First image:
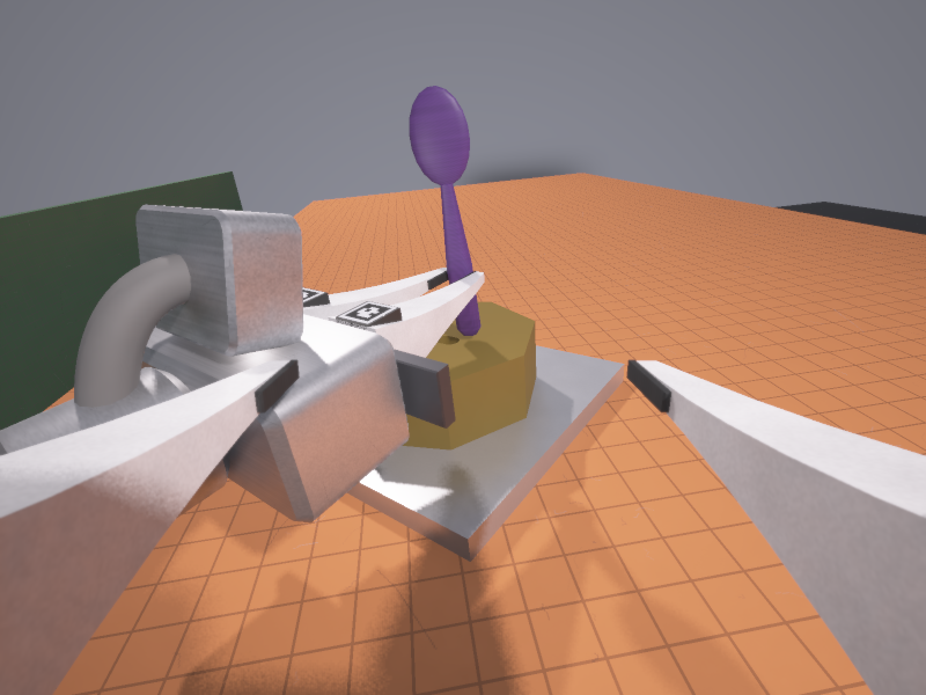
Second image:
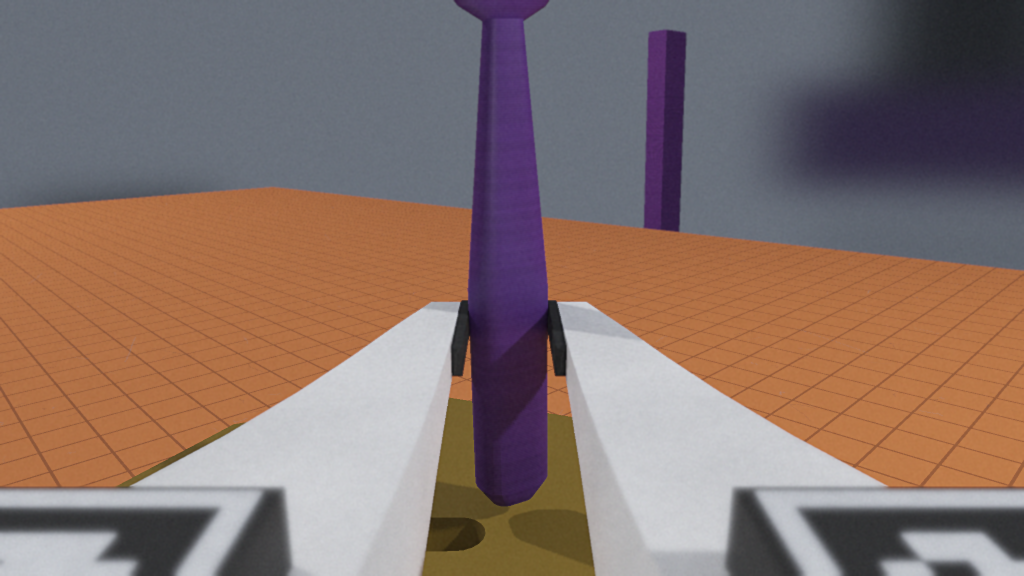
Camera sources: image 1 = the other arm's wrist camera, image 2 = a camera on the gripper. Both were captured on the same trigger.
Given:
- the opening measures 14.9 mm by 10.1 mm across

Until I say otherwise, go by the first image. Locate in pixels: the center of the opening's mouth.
(447, 340)
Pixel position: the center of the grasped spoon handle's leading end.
(469, 333)
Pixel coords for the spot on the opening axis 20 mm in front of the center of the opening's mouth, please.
(443, 306)
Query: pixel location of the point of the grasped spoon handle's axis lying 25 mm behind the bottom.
(463, 292)
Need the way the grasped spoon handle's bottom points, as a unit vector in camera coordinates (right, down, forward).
[0.14, 0.86, 0.49]
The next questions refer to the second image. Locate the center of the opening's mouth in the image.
(443, 533)
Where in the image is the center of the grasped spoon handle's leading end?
(512, 495)
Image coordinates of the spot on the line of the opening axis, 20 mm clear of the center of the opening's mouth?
(437, 428)
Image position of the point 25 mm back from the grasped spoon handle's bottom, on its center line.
(509, 371)
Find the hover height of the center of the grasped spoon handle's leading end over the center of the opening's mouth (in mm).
3.9
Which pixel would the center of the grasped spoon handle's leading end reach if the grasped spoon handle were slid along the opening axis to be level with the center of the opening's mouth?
(512, 514)
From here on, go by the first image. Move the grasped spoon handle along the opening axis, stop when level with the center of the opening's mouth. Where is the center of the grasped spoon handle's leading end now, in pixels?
(470, 340)
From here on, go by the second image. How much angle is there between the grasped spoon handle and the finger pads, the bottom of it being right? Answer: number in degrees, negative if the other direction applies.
1
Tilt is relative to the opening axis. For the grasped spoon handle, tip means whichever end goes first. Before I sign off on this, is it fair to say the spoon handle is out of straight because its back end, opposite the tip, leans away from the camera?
No
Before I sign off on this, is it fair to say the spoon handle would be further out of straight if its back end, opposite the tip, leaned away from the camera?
No
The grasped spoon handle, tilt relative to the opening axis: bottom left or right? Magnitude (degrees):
0°
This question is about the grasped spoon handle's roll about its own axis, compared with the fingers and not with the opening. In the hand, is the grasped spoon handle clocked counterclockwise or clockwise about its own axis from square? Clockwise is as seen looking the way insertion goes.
counterclockwise
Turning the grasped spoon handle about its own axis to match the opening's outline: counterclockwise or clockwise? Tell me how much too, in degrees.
26° clockwise
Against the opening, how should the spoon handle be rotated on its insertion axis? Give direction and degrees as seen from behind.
Clockwise 26°
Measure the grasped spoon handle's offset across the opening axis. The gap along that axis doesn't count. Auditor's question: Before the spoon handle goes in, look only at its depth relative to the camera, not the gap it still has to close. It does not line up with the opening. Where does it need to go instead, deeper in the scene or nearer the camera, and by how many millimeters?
Nearer the camera, 4.8 mm
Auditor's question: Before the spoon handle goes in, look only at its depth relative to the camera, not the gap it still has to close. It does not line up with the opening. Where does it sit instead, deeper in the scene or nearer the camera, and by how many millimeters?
Deeper in the scene, 4.8 mm
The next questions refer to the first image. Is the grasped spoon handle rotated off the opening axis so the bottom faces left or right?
right
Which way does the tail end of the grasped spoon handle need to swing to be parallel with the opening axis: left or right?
right
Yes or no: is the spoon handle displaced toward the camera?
Yes
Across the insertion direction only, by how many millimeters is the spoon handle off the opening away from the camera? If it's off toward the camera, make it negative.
-3.3 mm
